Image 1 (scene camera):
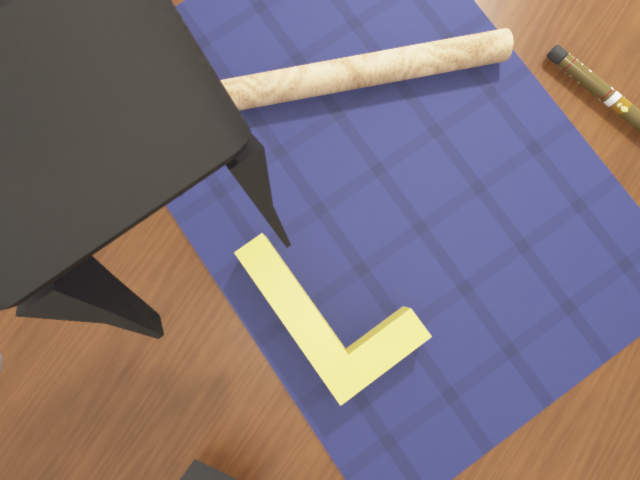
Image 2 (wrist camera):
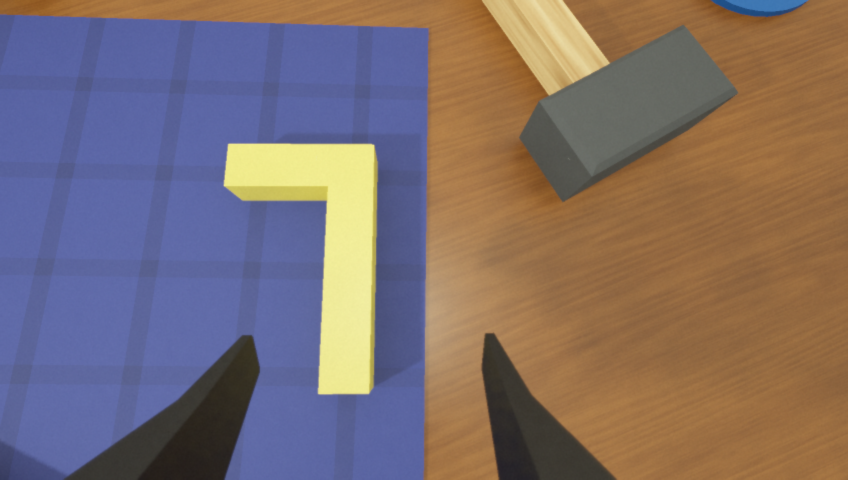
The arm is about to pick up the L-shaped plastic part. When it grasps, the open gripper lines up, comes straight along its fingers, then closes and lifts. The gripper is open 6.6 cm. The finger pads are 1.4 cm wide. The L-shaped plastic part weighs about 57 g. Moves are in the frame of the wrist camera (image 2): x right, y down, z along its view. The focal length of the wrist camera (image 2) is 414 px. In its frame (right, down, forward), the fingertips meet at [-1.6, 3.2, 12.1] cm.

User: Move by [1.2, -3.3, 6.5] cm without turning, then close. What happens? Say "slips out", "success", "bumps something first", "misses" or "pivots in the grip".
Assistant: bumps something first

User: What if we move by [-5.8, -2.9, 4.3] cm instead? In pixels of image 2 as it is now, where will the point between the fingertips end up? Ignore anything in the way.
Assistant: [237, 248]

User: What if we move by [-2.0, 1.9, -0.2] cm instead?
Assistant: [300, 417]

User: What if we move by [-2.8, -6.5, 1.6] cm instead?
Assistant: [291, 142]

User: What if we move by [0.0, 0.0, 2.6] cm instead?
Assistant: [380, 331]

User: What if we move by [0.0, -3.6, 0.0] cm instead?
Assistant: [370, 228]

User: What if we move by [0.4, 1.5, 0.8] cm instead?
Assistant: [385, 391]

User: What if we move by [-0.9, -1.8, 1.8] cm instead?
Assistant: [352, 282]

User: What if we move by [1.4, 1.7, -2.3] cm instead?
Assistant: [418, 447]
